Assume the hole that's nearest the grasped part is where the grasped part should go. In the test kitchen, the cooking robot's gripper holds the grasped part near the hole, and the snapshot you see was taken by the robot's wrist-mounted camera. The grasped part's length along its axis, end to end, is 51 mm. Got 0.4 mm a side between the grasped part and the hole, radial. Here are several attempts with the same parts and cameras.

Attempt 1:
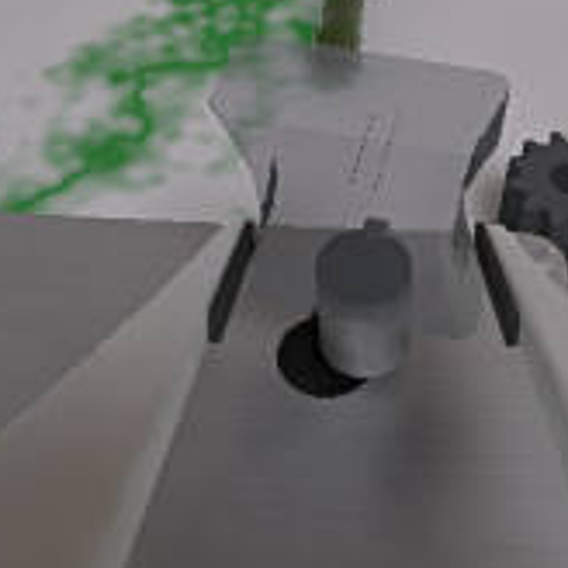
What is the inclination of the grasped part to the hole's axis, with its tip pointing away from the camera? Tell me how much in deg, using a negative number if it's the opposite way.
0
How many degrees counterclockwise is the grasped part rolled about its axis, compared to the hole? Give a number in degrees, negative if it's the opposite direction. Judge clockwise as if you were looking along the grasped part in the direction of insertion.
-13
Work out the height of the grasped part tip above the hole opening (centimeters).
0.24

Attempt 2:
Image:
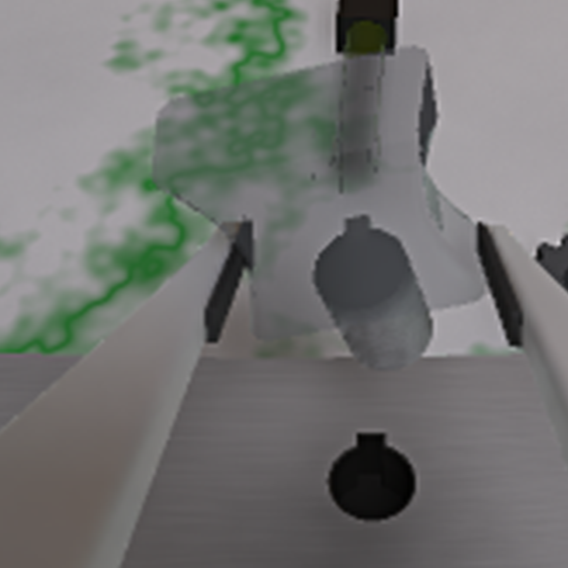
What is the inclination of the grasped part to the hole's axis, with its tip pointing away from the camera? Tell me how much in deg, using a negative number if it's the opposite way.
+5
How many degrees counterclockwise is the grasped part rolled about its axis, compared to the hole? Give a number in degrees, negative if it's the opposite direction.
+2
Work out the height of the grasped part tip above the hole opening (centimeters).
3.15

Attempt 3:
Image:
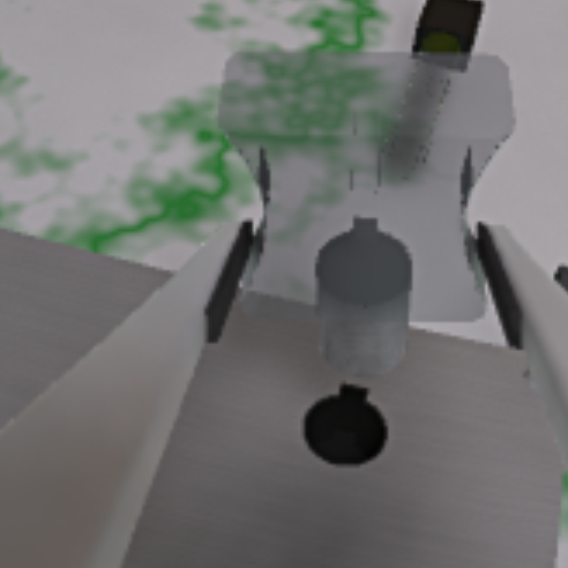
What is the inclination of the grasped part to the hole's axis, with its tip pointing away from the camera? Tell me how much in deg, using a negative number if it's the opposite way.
+3
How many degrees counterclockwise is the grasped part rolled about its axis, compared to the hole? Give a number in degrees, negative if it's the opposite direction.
+10
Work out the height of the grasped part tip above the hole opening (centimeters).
3.06

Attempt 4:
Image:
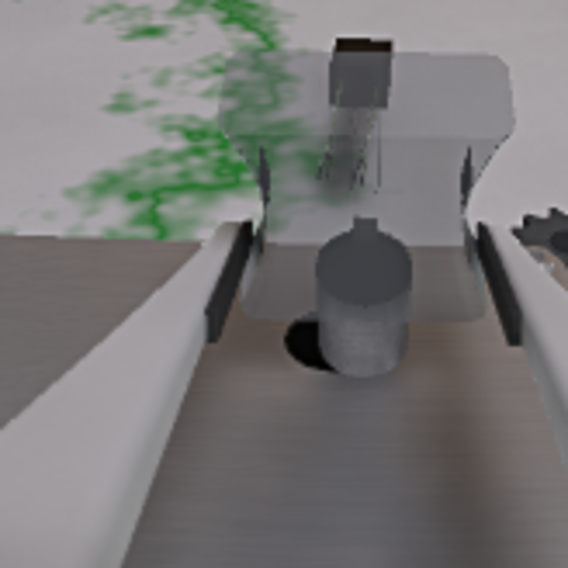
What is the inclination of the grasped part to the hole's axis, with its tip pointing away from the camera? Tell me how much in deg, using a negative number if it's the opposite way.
+16
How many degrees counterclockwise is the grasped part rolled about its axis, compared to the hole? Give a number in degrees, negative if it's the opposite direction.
0
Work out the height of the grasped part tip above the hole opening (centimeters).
0.23

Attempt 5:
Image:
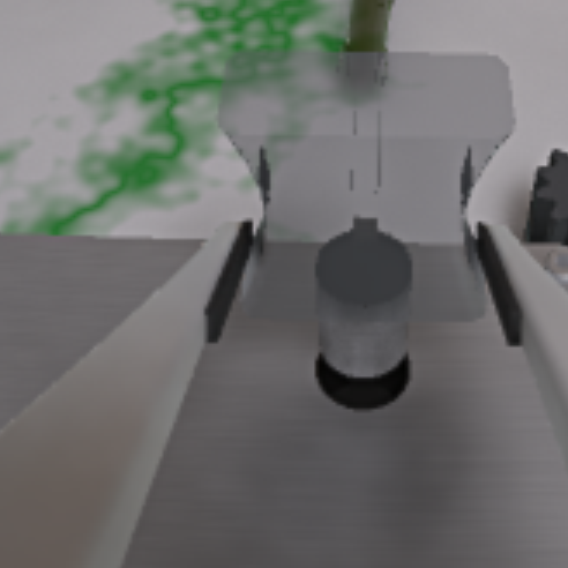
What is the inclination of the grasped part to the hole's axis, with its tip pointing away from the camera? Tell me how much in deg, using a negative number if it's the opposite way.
0
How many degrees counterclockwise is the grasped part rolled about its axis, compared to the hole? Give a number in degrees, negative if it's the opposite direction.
0
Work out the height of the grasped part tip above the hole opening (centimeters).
0.75
